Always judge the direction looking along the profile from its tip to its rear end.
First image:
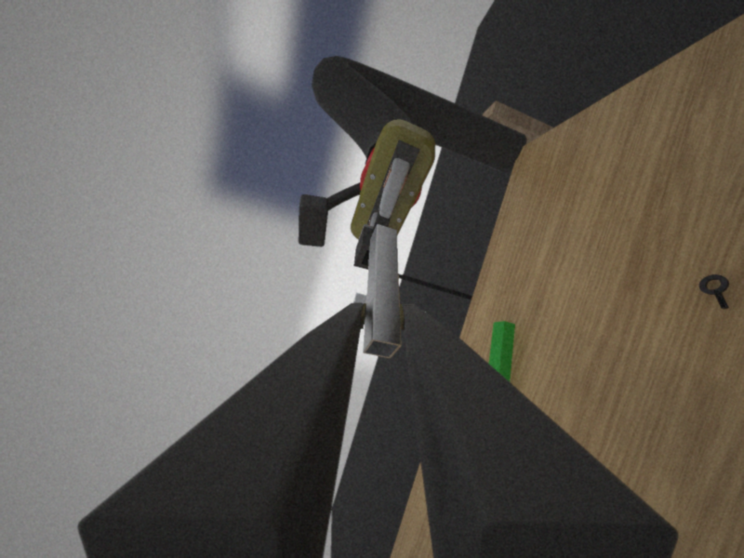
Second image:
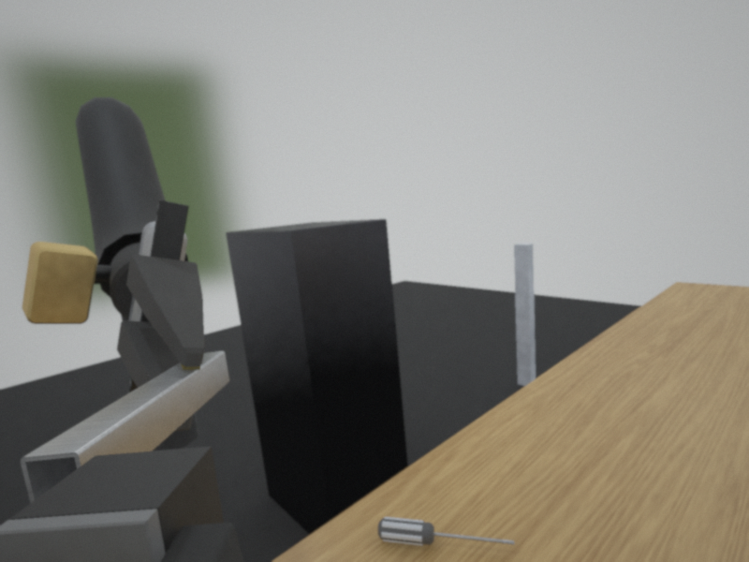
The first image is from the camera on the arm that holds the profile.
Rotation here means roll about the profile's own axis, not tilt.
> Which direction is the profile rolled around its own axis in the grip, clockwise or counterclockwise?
Counterclockwise

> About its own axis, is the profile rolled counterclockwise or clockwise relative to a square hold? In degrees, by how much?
Counterclockwise, 20 degrees
